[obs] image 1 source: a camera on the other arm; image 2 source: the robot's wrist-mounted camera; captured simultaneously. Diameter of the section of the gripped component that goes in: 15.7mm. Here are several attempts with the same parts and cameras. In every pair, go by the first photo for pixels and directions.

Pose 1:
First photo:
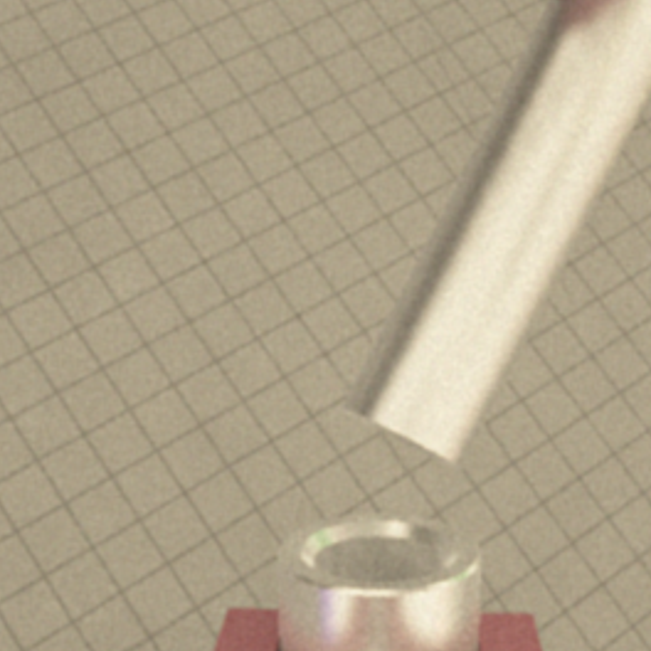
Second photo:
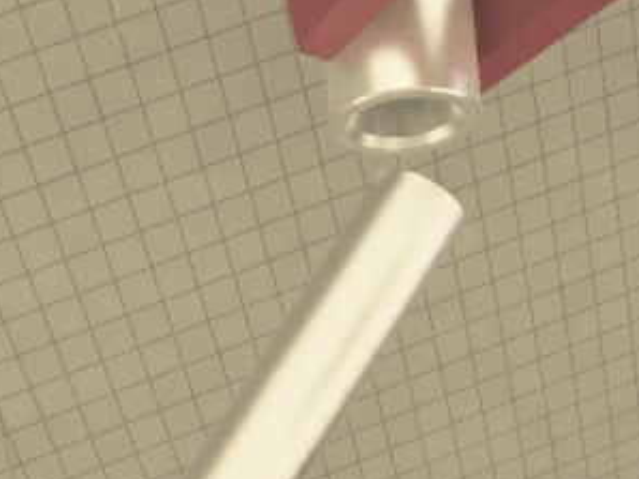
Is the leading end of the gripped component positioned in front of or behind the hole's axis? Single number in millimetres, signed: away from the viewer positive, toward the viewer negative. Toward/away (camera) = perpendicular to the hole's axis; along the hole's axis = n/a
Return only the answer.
-4.9
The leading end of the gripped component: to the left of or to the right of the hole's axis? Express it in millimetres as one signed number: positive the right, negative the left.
2.6
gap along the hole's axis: 15.8 mm

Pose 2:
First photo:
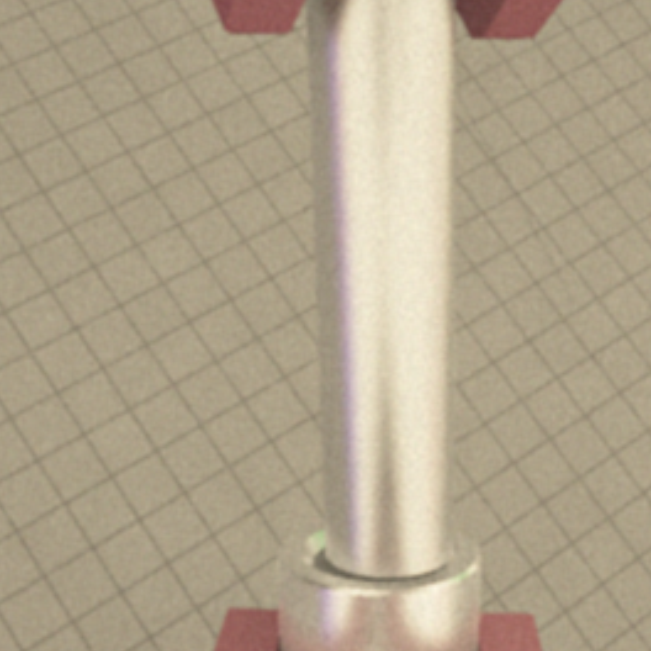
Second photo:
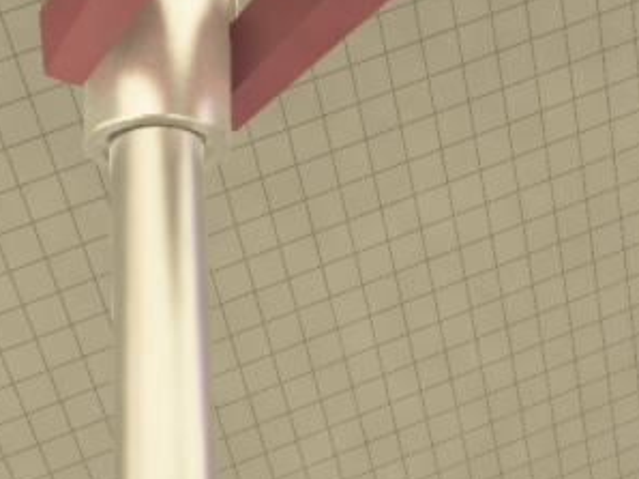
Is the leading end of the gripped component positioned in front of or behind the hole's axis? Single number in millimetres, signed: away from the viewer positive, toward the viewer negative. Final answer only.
-1.9
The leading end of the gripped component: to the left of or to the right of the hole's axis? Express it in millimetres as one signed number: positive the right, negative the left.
1.3
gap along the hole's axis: 0.9 mm

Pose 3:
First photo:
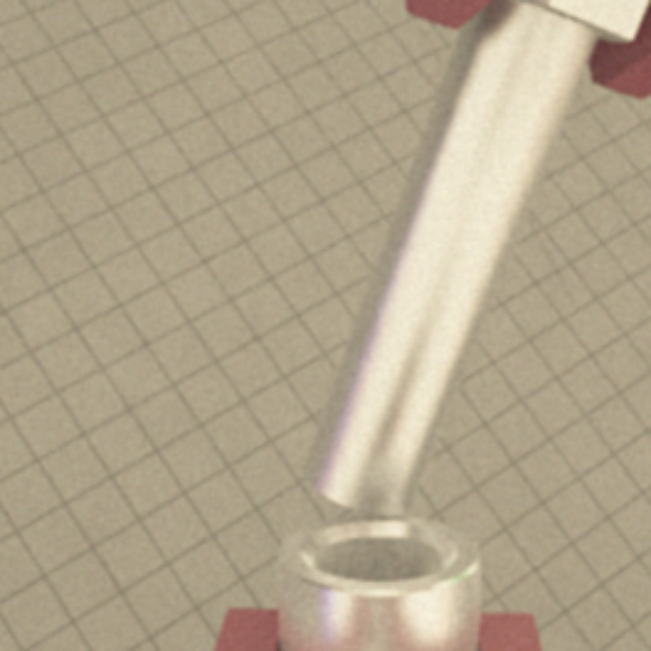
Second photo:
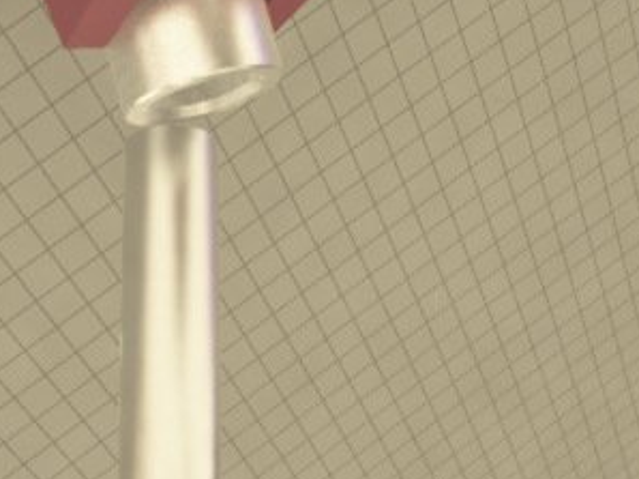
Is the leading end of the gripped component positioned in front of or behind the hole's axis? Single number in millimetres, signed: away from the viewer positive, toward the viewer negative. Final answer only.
15.4
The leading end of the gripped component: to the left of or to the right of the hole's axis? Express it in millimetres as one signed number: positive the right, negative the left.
-2.9
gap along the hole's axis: 2.8 mm
